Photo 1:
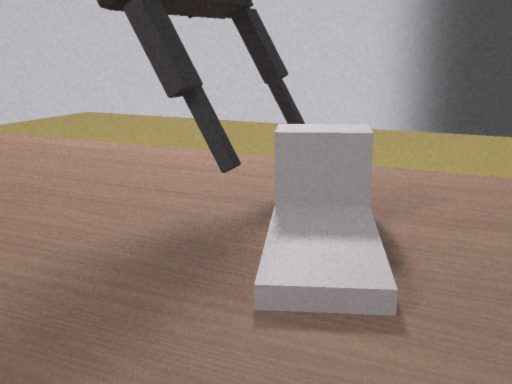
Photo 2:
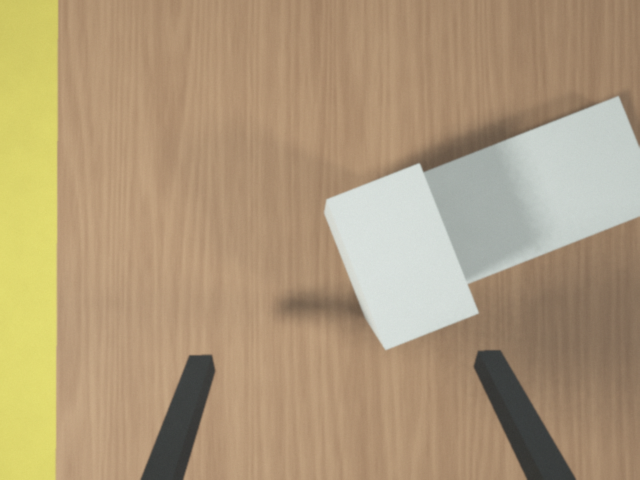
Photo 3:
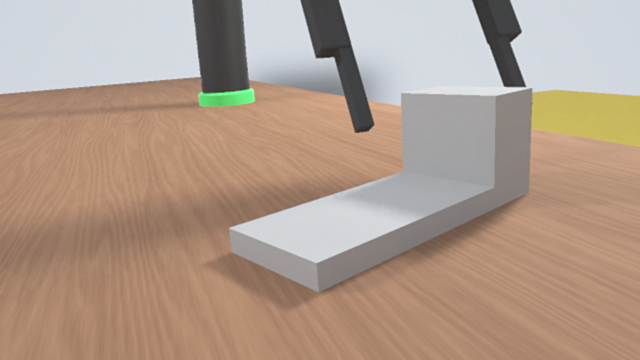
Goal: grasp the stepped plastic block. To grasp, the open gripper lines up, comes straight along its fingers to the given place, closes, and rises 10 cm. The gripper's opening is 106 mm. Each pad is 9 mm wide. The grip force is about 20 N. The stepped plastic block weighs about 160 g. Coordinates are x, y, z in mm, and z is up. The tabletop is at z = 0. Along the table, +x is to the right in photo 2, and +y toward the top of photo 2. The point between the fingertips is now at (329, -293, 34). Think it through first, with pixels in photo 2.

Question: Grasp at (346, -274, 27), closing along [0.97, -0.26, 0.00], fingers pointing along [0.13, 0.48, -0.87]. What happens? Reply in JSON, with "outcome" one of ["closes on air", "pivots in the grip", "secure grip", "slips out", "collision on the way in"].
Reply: Open fingertips: (265, 277) and (505, 342)
Their height above the table: 27 mm
Way in: clear.
The fingers overlap it by 27 mm from their tips.
They meet a corner or a slope.
That's too steep for friction to hold.
Answer: {"outcome": "slips out"}
